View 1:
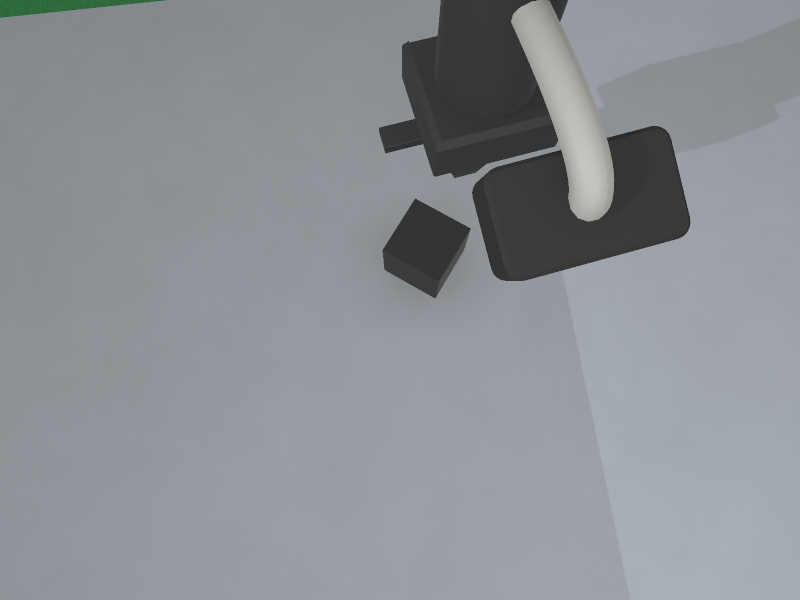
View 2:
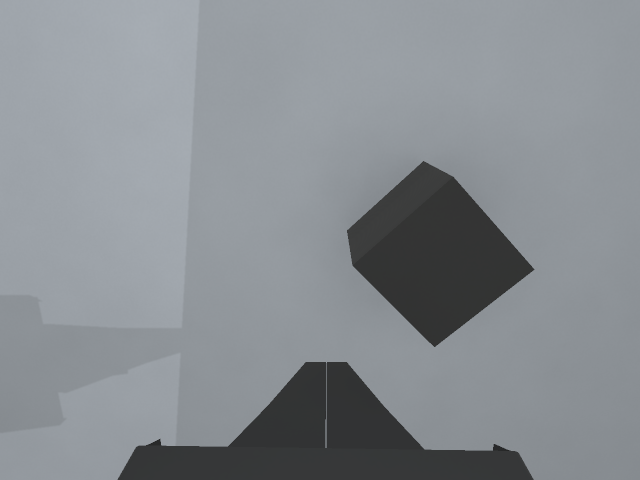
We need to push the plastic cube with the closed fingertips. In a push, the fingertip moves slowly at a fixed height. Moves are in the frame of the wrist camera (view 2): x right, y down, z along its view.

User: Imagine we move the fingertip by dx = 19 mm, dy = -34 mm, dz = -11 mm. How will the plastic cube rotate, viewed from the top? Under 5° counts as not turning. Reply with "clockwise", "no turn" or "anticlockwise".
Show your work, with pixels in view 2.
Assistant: The push goes from (326, 367) to (388, 267).
In view 2, it goes mostly up.
The center of mass is at (428, 247). Projected to the push's height, it's at (439, 262).
The push's line passes left of the center of mass.
Pushing up, left of the center of mass, turns it clockwise.
Answer: clockwise
